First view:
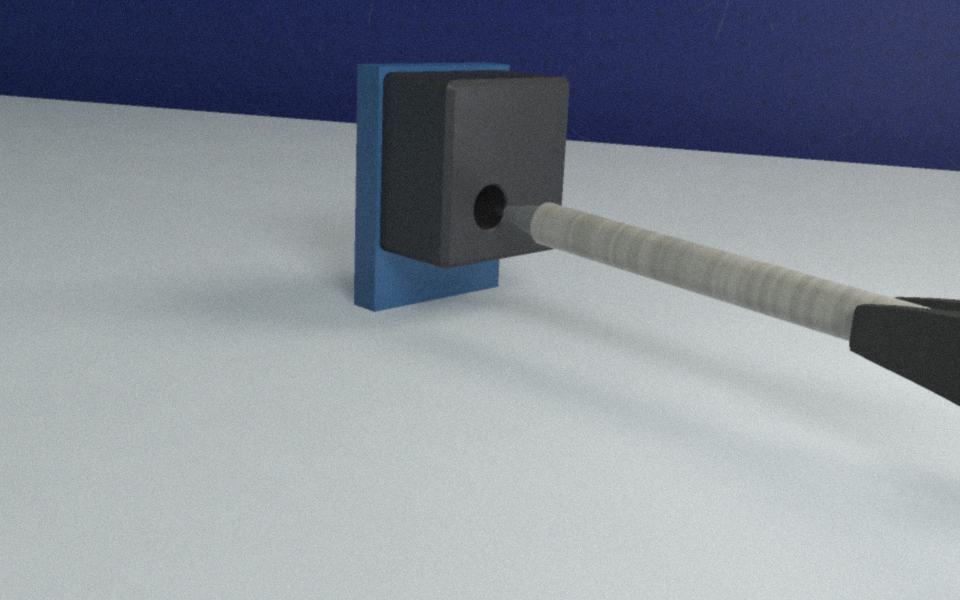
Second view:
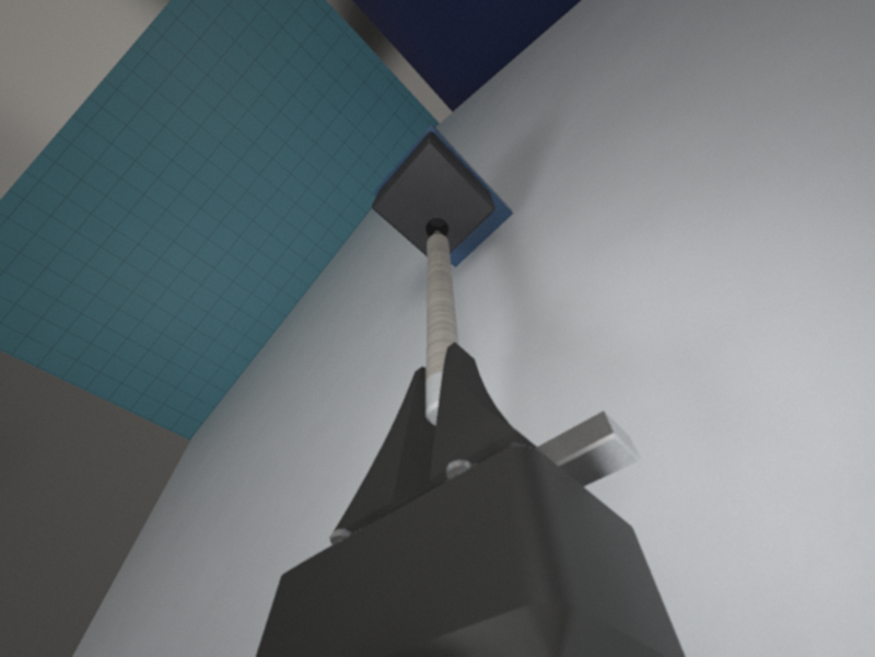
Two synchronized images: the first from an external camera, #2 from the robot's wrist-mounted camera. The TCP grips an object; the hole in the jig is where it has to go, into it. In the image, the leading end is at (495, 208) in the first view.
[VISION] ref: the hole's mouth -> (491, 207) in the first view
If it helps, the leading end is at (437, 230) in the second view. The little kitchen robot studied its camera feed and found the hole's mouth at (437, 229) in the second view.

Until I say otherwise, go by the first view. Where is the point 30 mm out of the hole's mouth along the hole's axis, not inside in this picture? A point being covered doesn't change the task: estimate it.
(570, 226)

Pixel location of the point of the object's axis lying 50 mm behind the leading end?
(634, 249)

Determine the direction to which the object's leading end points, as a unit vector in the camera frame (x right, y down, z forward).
[-0.69, -0.26, 0.67]

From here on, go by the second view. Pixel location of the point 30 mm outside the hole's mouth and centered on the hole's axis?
(436, 250)

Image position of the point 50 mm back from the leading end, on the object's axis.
(439, 271)

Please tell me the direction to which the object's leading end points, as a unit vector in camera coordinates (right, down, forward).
[-0.03, -0.60, 0.80]

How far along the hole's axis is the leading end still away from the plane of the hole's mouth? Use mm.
2 mm

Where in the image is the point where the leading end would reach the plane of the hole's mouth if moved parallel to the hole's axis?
(437, 229)

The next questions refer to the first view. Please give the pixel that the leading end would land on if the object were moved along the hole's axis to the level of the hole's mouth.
(491, 207)

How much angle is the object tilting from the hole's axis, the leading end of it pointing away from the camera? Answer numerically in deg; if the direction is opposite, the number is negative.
-1

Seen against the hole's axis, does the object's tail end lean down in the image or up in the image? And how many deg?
Down, 2°

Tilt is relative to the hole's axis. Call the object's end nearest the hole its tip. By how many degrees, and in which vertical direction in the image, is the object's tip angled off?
2° up
